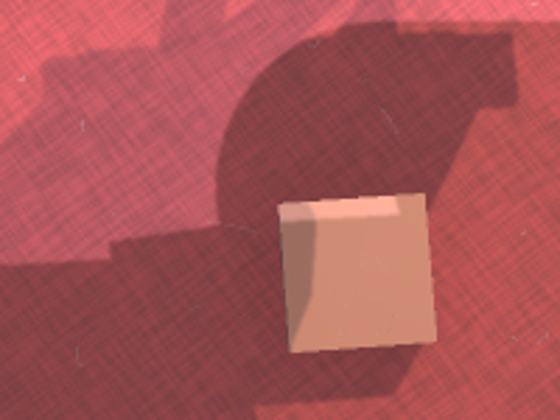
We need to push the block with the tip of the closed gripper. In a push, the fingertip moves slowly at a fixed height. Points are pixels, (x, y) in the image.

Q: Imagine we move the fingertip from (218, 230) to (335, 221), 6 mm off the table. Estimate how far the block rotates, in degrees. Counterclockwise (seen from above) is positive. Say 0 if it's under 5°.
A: -35
